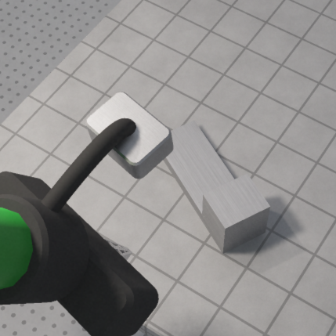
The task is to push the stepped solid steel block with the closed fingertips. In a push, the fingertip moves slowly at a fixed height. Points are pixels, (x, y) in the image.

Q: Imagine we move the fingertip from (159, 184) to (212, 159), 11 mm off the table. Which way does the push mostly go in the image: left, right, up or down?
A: right

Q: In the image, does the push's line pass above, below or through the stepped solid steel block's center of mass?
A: Above it

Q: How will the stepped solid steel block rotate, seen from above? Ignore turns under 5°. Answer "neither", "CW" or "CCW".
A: CW
